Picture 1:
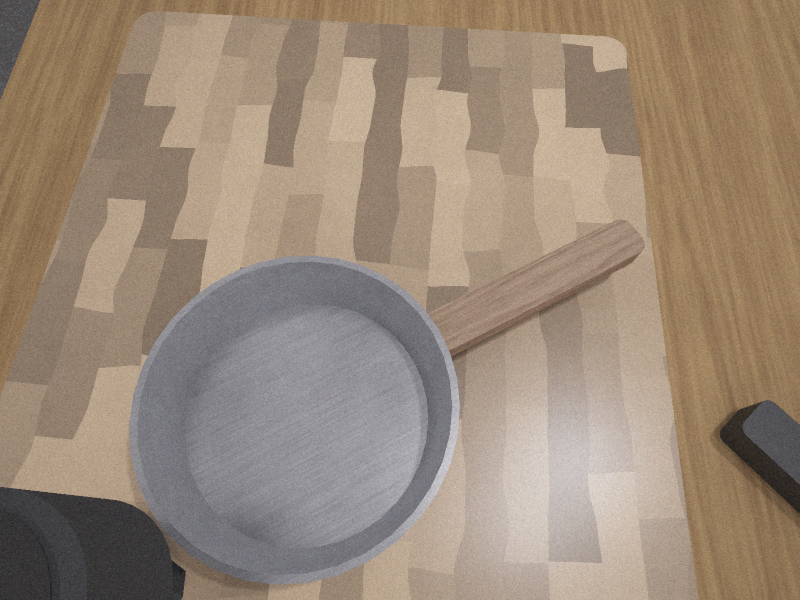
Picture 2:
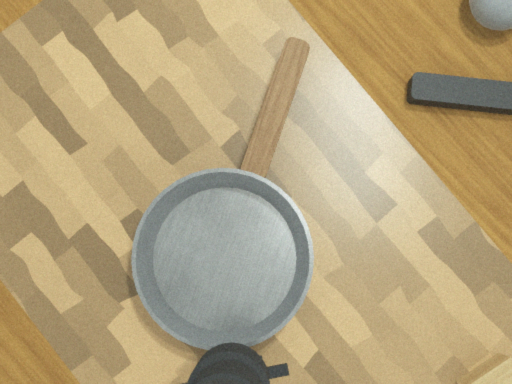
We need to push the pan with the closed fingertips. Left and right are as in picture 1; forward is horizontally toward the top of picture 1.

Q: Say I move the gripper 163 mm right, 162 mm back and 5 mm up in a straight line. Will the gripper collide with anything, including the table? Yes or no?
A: Yes
